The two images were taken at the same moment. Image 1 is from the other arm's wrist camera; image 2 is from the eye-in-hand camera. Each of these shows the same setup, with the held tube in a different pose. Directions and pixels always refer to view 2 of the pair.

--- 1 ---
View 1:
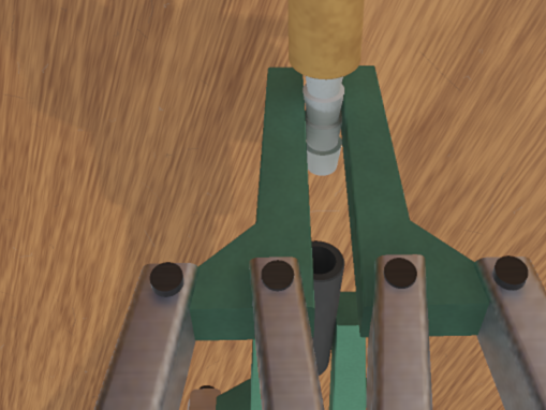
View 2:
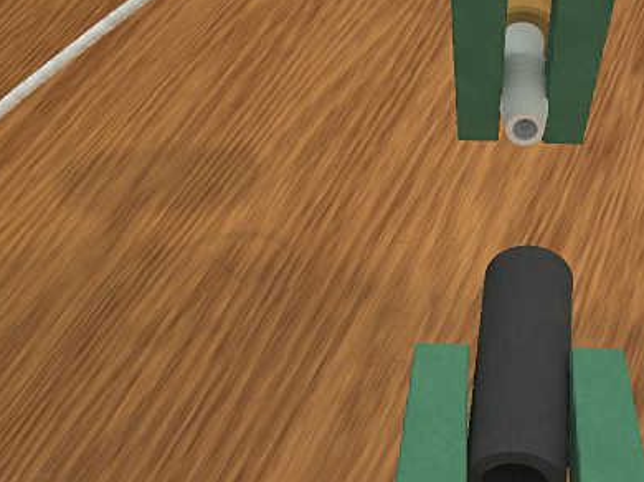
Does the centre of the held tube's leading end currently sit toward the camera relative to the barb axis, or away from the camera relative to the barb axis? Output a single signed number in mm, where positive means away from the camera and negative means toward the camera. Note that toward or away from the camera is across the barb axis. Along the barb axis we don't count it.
2.5
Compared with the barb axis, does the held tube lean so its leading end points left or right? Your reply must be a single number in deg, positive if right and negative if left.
4
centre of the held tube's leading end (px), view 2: (528, 278)
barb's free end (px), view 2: (525, 129)

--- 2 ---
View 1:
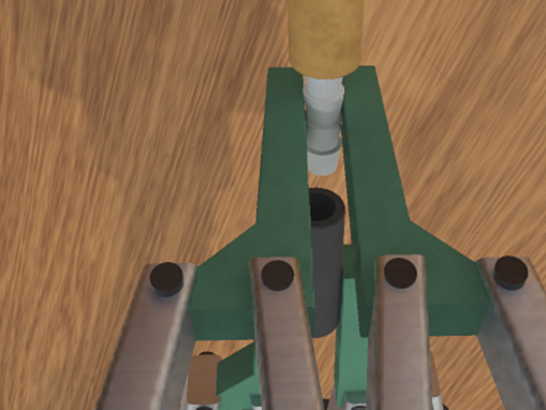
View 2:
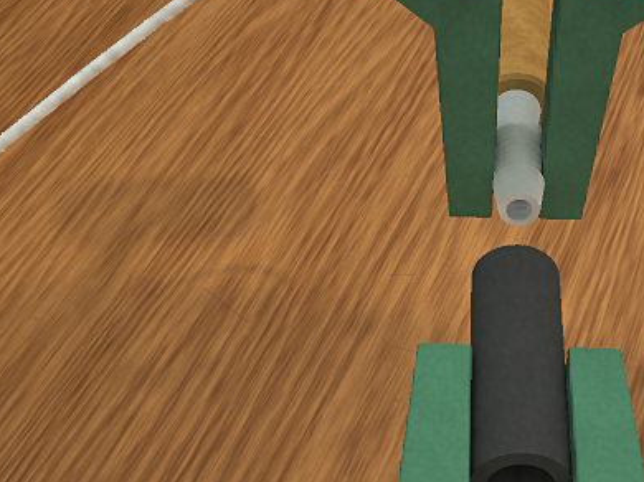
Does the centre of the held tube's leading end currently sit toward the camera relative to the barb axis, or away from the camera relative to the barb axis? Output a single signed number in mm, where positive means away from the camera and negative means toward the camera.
1.2
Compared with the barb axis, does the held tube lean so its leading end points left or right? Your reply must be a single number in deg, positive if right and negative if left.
0
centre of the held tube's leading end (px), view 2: (515, 277)
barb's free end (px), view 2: (519, 210)
